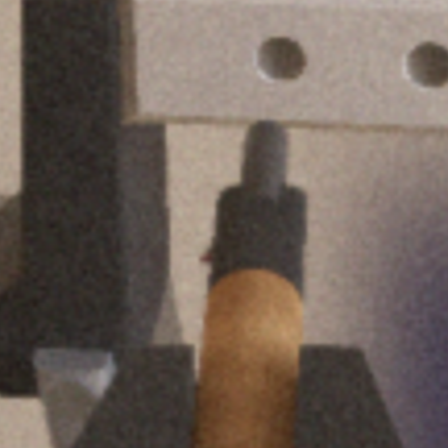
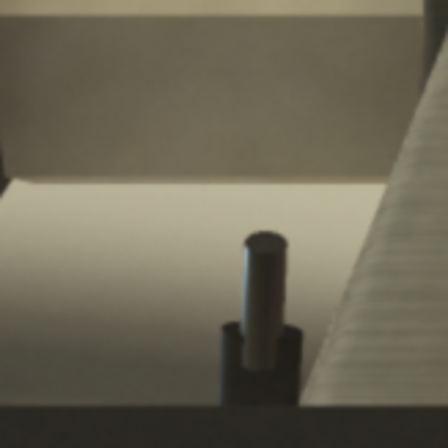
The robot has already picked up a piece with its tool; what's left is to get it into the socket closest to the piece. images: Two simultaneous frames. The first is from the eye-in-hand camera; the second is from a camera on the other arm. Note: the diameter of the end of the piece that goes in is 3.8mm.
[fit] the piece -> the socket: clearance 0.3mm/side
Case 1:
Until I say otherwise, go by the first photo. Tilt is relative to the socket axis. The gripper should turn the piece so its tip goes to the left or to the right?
So the tip goes to the right.
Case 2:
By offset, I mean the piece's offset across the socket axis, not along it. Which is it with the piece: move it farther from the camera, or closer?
Move it closer to the camera, 4 mm.
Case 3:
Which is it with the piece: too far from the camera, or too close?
Too far from the camera, 4 mm.
